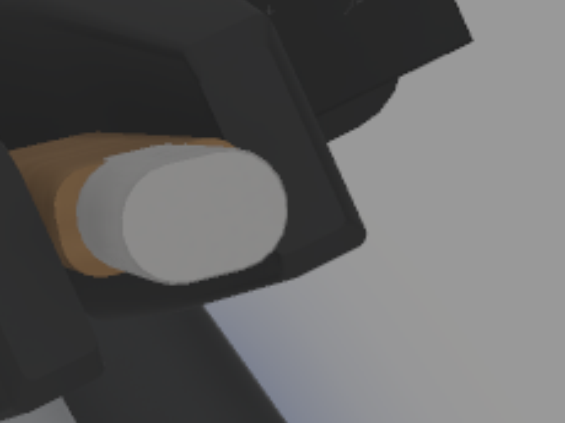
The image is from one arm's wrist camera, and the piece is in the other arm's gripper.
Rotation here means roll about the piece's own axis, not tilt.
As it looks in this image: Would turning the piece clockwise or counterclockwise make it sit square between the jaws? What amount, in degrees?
counterclockwise, 12 deg
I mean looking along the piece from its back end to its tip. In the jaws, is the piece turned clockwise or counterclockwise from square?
counterclockwise
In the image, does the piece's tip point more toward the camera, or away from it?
toward
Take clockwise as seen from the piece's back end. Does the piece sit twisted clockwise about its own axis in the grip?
no
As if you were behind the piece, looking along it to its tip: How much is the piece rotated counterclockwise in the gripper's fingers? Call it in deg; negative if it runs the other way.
12
